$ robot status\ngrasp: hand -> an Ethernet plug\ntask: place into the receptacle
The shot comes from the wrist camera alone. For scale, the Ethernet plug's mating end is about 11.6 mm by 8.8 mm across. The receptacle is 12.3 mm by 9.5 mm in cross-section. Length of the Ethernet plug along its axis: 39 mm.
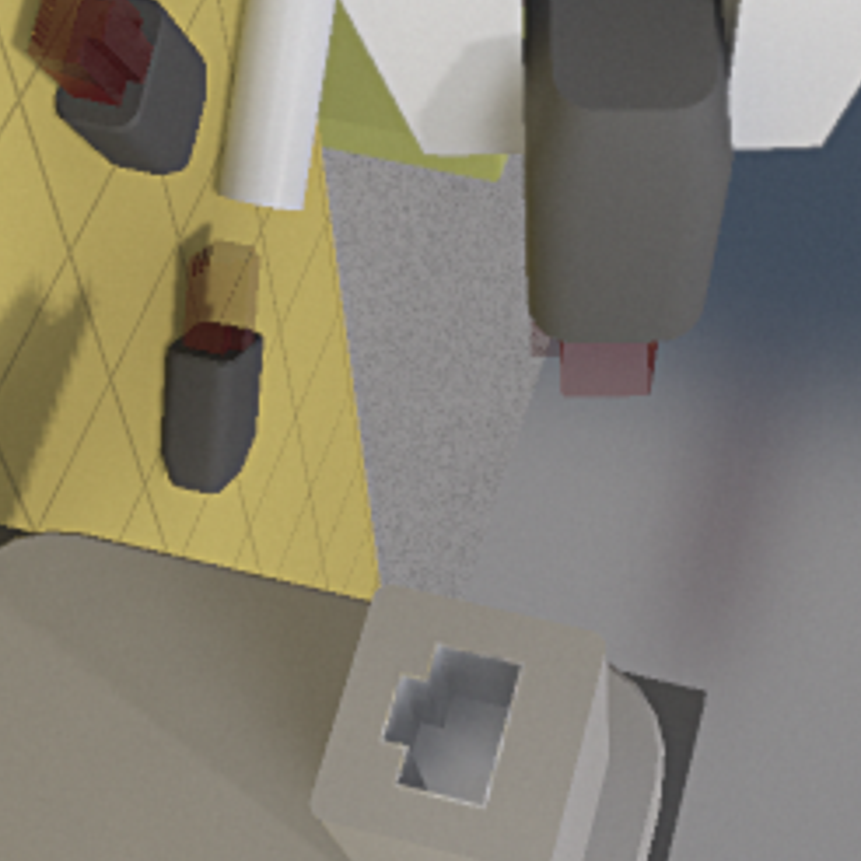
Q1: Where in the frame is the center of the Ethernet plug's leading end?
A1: [602, 328]
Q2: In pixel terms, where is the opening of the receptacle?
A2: [459, 724]
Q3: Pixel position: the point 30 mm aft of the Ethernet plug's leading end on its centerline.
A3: [623, 97]
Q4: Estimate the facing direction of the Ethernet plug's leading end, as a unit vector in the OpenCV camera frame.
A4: [-0.01, 0.34, 0.94]
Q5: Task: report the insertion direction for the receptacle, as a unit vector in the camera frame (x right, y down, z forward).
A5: [0.04, 0.35, 0.94]
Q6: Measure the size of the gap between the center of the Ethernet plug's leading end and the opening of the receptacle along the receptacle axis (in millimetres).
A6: 23 mm
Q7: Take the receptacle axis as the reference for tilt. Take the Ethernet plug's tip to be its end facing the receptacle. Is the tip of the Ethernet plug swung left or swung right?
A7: It's swung left.
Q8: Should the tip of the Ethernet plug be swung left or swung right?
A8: It should be swung right.
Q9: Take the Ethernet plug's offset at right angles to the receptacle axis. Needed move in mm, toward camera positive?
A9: 23 mm
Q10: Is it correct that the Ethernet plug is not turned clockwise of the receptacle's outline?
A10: Yes
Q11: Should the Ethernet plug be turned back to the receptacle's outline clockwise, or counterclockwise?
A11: clockwise
